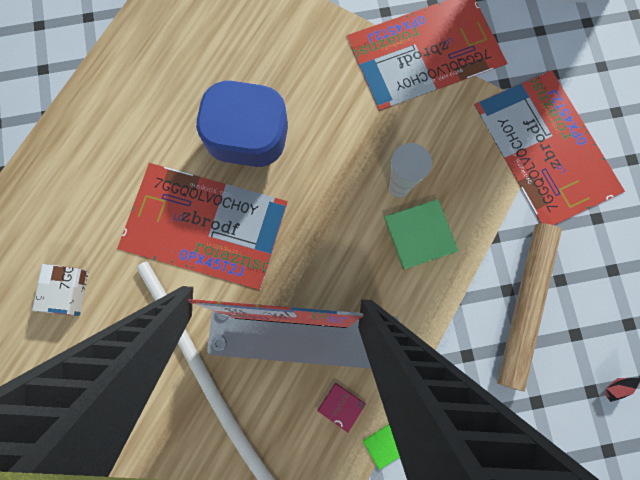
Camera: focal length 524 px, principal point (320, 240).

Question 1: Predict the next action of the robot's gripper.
It's lined up and straight, so slide it straight in.
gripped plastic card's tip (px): (290, 321)
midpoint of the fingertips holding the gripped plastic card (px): (277, 307)
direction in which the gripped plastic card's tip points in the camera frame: [0.00, 0.20, 0.98]
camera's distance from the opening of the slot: 25.4 cm
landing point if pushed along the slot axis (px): (290, 322)
